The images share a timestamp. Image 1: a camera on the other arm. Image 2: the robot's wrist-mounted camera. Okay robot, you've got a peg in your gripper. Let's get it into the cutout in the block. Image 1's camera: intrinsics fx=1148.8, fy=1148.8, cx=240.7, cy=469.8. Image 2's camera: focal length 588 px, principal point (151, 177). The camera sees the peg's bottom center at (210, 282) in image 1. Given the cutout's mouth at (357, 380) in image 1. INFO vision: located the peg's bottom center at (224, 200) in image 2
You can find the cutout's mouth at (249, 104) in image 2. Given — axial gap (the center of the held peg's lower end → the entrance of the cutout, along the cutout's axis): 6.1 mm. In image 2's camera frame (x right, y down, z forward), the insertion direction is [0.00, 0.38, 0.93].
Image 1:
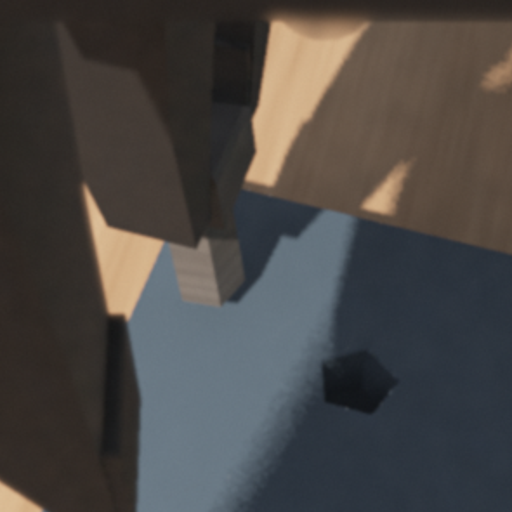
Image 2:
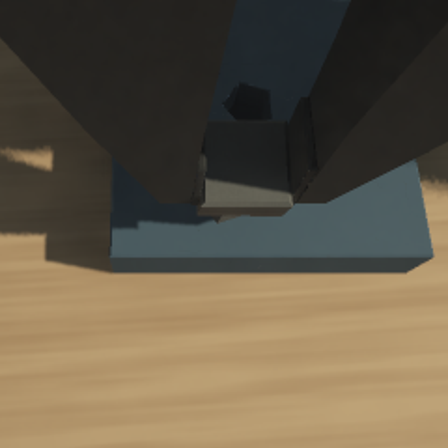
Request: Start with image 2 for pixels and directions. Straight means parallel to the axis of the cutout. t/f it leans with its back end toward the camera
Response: true
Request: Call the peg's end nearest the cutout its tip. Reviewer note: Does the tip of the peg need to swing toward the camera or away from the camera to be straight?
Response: The tip needs to swing 7° toward the camera.
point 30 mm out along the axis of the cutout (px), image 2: (265, 50)
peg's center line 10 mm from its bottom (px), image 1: (203, 250)
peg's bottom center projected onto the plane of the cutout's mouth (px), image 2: (221, 207)
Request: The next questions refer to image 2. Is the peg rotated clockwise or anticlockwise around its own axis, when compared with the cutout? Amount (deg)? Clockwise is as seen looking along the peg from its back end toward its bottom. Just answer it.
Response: 0°
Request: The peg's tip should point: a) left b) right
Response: b
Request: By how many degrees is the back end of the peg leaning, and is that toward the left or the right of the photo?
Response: 3°, toward the right.
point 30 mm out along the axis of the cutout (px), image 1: (373, 289)
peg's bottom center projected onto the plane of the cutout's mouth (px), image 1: (210, 300)
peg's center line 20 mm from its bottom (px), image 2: (233, 183)
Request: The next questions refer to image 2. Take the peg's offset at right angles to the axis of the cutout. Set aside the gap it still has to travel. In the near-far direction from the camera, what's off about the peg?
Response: It's too near the camera.
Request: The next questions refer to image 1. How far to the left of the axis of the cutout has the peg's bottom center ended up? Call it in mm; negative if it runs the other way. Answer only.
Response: 32
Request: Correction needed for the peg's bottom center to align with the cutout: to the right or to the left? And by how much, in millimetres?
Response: right, 32 mm
